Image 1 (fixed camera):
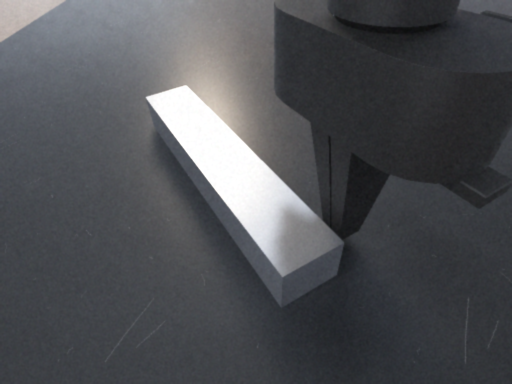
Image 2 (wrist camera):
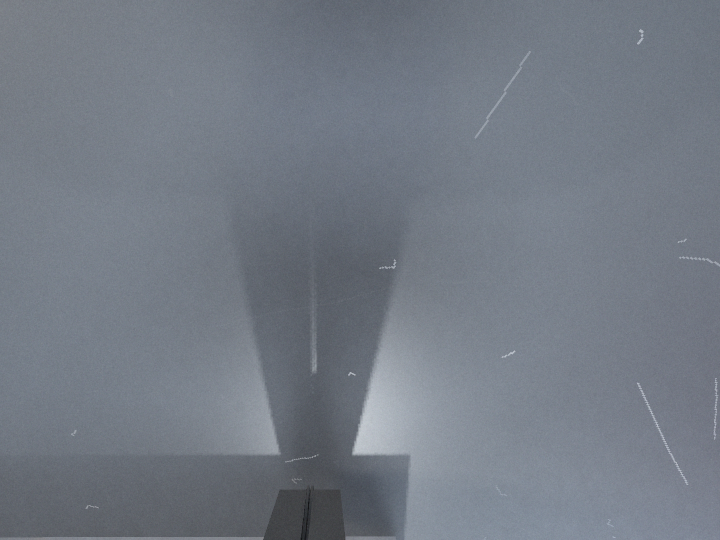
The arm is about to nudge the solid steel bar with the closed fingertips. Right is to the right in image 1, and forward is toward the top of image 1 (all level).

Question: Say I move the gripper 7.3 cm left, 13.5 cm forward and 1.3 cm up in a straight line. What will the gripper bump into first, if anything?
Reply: Nothing
